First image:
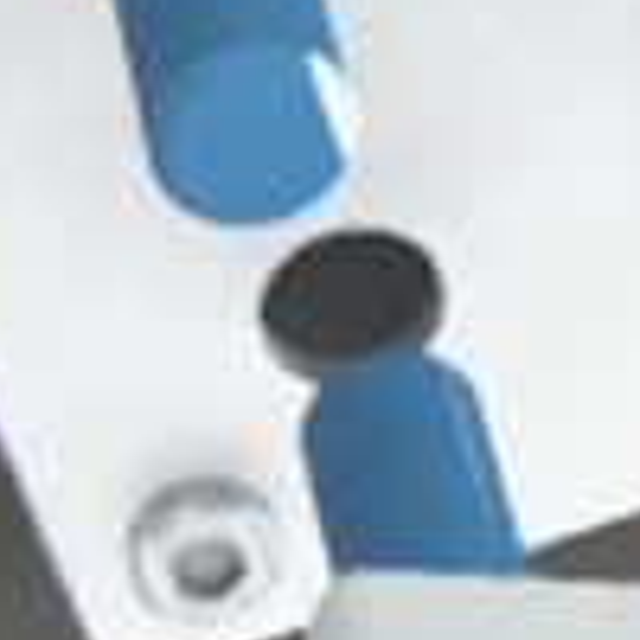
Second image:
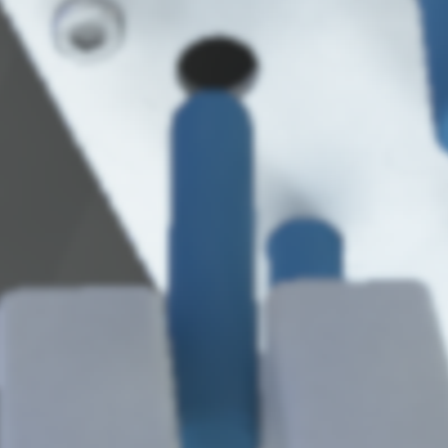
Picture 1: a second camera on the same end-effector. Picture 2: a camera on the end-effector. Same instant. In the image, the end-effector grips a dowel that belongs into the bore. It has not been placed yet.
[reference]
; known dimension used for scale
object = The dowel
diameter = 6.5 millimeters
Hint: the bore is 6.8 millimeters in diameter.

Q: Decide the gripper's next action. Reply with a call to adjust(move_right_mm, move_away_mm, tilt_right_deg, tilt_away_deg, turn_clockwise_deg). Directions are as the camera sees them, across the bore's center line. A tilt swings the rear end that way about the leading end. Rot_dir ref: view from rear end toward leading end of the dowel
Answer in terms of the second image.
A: adjust(0.5, -0.4, 0, 0, 0)
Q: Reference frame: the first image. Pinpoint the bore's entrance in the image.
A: (352, 308)
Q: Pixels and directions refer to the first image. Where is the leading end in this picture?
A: (388, 418)
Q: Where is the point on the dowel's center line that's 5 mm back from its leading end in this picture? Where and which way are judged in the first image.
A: (410, 502)
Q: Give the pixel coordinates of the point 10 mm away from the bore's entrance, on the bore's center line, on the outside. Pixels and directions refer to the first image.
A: (395, 472)
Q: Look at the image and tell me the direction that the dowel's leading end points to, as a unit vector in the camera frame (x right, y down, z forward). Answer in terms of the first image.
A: [-0.07, -0.67, 0.74]
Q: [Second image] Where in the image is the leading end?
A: (211, 121)
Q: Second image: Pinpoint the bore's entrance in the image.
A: (217, 70)
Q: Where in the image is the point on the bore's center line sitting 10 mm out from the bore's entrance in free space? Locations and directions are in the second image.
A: (217, 147)
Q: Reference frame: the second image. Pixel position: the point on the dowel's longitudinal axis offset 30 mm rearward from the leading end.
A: (212, 385)
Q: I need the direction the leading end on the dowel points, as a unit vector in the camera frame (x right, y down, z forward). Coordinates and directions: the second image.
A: [0.10, -0.69, 0.72]
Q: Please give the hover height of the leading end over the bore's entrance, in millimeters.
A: 6.2 mm
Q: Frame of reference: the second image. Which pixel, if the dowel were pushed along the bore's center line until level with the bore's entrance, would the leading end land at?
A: (211, 74)
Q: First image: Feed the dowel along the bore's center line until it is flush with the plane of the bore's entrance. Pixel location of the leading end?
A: (361, 319)
